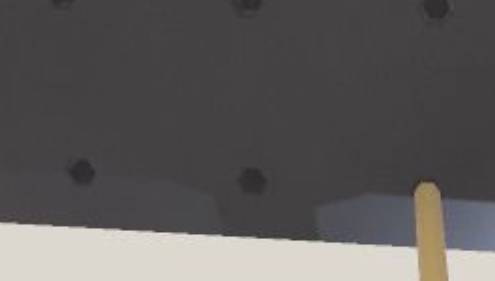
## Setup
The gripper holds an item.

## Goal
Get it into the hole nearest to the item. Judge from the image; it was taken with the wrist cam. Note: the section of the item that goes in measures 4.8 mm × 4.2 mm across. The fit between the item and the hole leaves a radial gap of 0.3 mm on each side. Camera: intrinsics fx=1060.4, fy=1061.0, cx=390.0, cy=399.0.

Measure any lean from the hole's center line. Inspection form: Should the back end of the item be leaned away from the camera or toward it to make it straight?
The back end should be leaned 9° toward the camera.

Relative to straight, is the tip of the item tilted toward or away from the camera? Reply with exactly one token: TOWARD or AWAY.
TOWARD

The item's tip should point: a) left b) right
b

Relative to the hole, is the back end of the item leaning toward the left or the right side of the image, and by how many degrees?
Toward the right side, 7 degrees

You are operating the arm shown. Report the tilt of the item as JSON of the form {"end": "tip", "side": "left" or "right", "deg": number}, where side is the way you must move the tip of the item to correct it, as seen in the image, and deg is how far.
{"end": "tip", "side": "right", "deg": 7}

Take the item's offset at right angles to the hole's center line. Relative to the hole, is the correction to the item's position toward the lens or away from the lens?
Away from the lens

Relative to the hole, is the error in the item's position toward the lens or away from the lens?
Toward the lens

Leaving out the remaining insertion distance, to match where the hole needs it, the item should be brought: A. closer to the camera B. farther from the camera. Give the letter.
B
